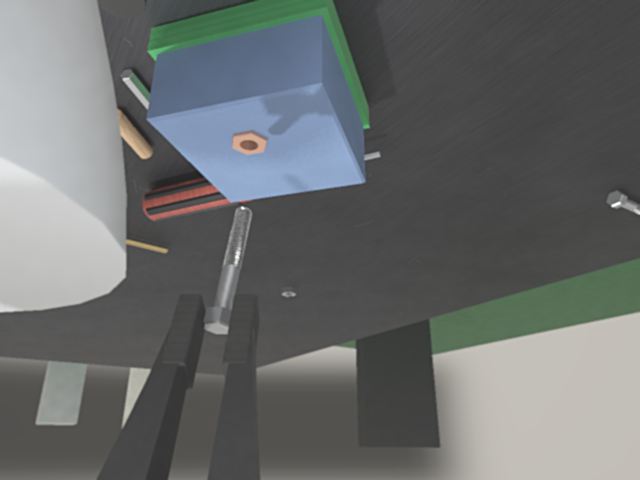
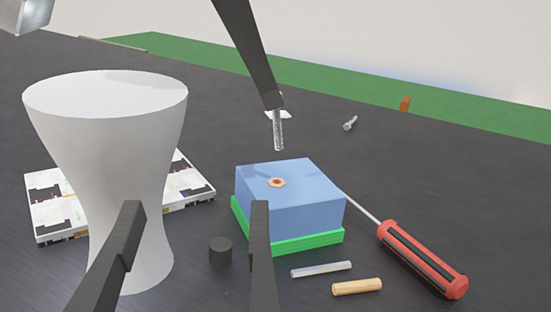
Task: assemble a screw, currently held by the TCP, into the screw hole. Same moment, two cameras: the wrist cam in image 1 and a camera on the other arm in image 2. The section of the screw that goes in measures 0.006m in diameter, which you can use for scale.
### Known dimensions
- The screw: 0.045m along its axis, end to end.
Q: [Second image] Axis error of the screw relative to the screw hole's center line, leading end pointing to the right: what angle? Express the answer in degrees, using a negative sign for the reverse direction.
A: +8

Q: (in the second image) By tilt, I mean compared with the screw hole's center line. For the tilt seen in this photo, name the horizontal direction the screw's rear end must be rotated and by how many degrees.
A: Right, 8°

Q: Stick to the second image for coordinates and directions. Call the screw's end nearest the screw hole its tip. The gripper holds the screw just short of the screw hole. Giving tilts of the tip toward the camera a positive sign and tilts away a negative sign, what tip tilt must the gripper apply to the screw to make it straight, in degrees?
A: +7°
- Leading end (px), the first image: (244, 211)
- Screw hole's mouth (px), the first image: (249, 145)
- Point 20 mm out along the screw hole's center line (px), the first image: (246, 191)
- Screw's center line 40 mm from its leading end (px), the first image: (221, 314)
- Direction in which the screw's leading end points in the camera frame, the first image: [0.10, -0.84, 0.53]
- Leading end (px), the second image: (279, 148)
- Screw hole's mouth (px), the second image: (276, 181)
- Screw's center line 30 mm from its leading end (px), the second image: (276, 112)
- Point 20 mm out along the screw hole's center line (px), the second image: (279, 158)
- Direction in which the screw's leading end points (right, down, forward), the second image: [0.07, 0.83, 0.56]
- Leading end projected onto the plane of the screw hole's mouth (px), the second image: (275, 181)
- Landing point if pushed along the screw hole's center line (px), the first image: (248, 144)

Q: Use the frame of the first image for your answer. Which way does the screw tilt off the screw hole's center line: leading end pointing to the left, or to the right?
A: Right

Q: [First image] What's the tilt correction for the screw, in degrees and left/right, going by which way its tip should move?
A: 7° left
